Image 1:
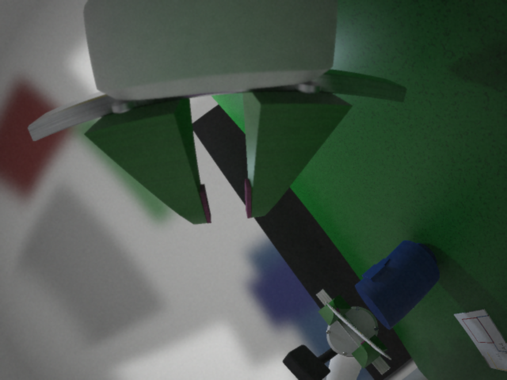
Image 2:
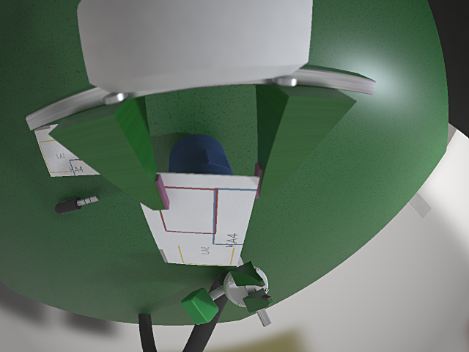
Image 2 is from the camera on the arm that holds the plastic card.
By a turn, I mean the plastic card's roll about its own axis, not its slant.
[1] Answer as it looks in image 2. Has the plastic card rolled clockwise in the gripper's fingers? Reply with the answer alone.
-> Yes
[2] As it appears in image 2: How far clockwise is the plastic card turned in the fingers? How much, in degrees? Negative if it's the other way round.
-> 7
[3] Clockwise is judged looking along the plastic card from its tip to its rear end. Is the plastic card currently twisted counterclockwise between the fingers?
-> Yes
